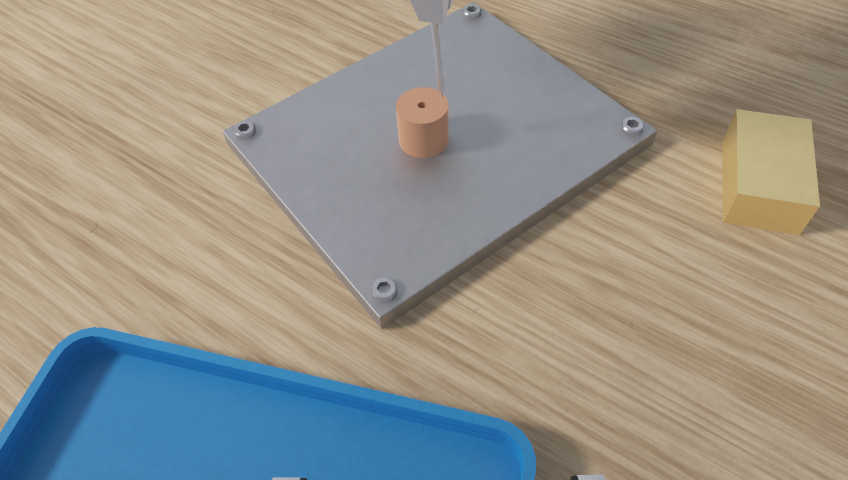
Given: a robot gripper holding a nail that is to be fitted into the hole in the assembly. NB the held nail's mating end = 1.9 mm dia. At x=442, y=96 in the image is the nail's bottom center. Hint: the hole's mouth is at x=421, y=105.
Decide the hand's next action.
Tilt the nail's top 4.0° right, pivoting on its bottom. Move the nail 6 mm left and 1 mm farther from the camera. Then slide it straight in.
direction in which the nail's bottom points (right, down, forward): [0.12, 0.60, 0.79]
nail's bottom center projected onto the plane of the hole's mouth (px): x=442, y=107
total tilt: 4.1°
